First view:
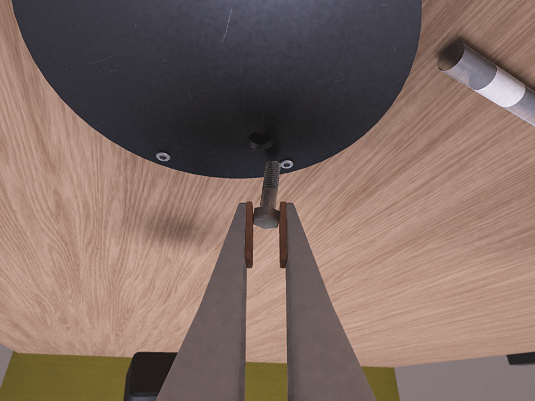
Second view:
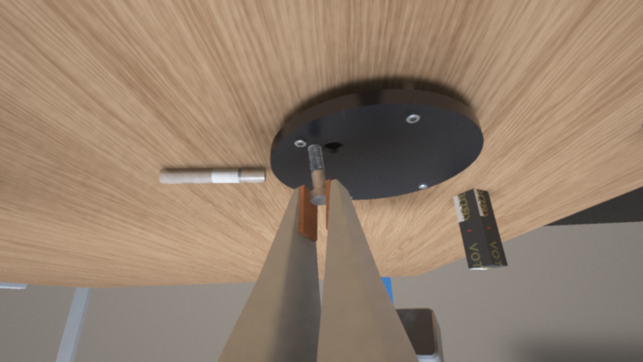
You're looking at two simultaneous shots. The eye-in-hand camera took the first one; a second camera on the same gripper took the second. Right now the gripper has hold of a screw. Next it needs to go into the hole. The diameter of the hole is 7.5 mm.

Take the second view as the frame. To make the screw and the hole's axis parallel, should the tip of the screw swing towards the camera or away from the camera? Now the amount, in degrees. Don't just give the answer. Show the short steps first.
If it were straight, the screw would be seen about 61° from end-on
It's seen about 58° from end-on
Its back end leans 61 - 58 = 3° towards the camera, so its tip points away from the camera
So: Towards, 3 deg

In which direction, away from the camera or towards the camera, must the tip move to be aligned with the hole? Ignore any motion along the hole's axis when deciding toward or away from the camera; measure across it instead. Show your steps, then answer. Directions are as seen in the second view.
The second view: tip at (314, 147), hole at (333, 147)
The first view: tip at (273, 164), hole at (260, 140)
Let g be the gap along the axis, d the offset away from the second view's camera, and s the offset to the right in the second view
s ≈ -8.6 mm
In the second view it looks -0.5 mm out along the axis: 0.87 g + 0.49 d + 0.02 s = -0.5
In the first view it looks 9.0 mm out along the axis: 0.76 g - 0.59 d - 0.26 s = 9.0
Solving: g = 3.5 mm, d = -6.9 mm
So: Away

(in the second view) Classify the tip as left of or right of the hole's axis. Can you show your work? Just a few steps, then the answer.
Tip at (314, 147), hole at (333, 147)
Gap along the axis ≈ 3.5 mm
Pushed straight in, it lands at (314, 140)
Its miss has a component of 18.8 px left
Scale that way ≈ 2.18 px/mm
Offset = 18.8 / 2.18 = 8.6 mm
So: Left
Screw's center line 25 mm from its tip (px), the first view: (265, 221)
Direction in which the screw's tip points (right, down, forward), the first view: [0.12, -0.86, 0.50]
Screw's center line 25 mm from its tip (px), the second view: (322, 199)
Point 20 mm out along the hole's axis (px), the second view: (335, 187)
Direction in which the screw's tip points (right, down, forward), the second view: [-0.13, -0.89, 0.43]
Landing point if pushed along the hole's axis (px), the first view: (273, 157)
